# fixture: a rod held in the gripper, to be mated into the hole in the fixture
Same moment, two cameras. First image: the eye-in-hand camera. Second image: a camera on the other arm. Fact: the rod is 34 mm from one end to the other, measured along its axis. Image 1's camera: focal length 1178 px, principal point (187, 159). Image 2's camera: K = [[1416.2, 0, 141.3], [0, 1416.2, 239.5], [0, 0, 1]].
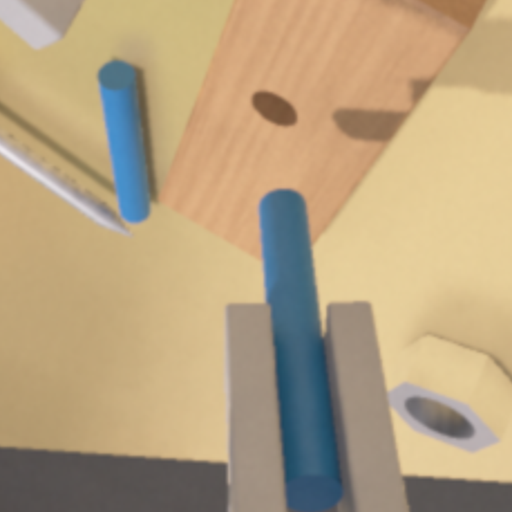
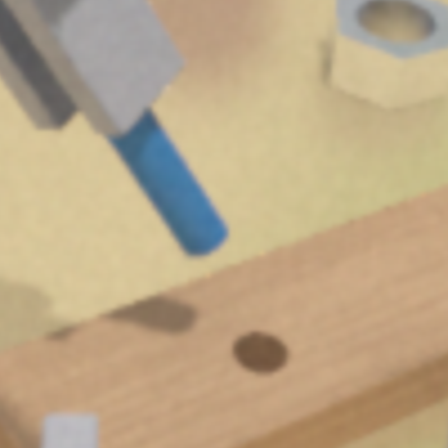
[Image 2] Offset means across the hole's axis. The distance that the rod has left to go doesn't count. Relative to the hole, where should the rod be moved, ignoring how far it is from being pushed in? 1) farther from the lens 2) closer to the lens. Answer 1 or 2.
2
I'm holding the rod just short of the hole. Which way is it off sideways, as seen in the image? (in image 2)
Left.
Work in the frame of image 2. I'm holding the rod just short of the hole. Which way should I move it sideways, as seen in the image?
Right.
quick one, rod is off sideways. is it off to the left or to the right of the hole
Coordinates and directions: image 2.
to the left
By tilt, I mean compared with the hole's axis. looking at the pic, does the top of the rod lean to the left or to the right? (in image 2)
left
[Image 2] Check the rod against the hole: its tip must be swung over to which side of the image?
Left
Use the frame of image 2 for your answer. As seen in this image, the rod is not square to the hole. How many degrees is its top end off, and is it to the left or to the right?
34 degrees, to the left
